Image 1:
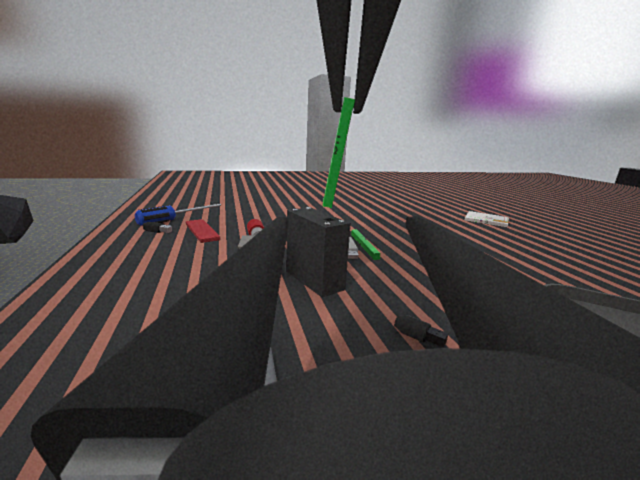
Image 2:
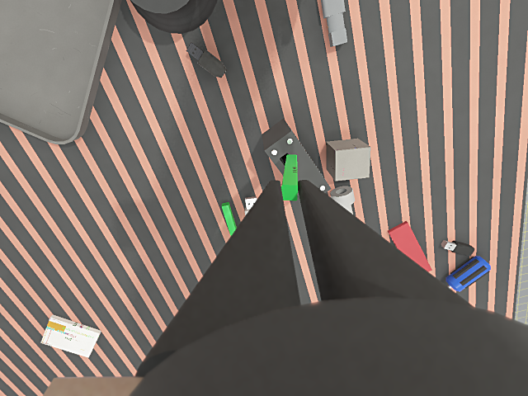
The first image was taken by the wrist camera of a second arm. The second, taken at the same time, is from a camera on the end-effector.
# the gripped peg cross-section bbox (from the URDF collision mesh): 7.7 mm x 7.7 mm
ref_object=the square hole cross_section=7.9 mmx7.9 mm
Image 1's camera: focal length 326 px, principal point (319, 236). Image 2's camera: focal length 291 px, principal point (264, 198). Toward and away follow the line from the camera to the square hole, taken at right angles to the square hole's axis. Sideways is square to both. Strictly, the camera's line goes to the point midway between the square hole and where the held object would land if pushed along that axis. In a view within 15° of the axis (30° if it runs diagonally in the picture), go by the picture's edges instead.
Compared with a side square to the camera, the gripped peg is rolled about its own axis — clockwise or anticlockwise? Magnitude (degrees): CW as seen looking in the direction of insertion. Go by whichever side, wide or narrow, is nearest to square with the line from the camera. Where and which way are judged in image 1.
Hard to tell from this view: probably between 27° clockwise and 22° anticlockwise. A closer look or another angle would help.
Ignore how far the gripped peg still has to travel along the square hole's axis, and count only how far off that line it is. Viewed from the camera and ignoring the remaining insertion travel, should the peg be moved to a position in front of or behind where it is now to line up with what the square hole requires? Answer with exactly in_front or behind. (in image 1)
behind
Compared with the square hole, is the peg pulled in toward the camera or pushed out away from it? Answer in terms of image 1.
Pulled in
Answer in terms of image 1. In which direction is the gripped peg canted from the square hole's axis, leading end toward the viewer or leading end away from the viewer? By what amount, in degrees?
5° away
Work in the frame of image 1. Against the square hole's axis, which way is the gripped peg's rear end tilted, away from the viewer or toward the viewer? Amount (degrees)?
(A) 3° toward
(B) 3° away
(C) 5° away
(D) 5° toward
D
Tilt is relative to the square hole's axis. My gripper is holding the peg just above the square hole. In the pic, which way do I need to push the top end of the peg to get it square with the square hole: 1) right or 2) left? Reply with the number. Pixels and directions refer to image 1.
2
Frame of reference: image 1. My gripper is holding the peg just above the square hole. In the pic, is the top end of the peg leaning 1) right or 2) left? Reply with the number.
1
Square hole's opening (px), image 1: (329, 219)
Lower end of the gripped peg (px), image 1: (327, 205)
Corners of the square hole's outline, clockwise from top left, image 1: (322, 219), (330, 217), (336, 220), (328, 221)
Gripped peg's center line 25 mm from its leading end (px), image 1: (333, 175)
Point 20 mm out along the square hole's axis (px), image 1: (330, 195)
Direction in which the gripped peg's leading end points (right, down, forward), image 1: [-0.18, 0.89, 0.41]
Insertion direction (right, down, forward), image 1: [-0.04, 0.94, 0.33]
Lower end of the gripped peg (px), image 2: (291, 159)
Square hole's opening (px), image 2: (286, 159)
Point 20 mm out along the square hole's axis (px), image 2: (289, 167)
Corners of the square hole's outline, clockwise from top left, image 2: (279, 158), (287, 152), (293, 160), (284, 166)
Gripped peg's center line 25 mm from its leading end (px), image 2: (291, 167)
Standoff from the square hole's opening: 12.6 mm
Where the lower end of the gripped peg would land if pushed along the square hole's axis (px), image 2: (289, 155)
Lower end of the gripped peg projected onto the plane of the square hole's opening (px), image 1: (326, 220)
